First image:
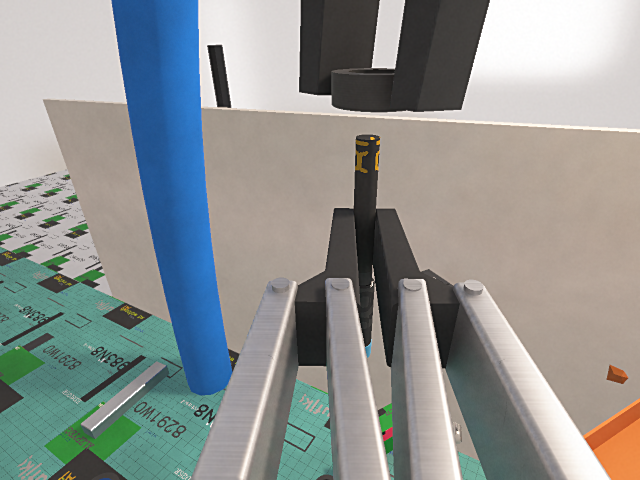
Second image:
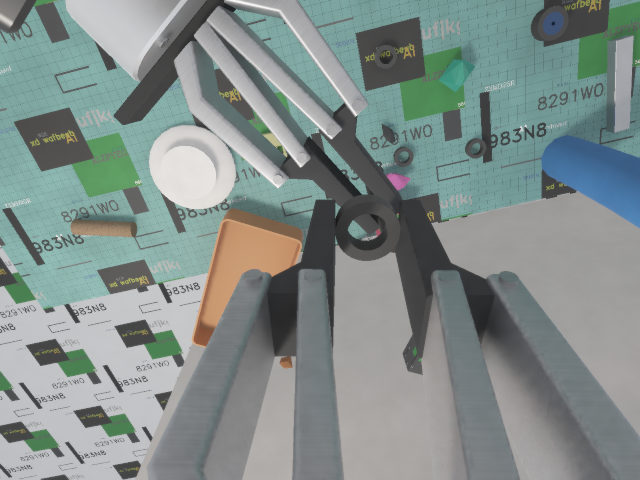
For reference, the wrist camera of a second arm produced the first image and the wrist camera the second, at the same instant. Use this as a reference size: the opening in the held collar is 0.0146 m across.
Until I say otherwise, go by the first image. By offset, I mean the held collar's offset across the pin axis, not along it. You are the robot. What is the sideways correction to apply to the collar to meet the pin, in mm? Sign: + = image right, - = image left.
-2 mm
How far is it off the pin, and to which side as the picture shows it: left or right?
2 mm to the right
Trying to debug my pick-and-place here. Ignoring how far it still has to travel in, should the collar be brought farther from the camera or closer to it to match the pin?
Farther
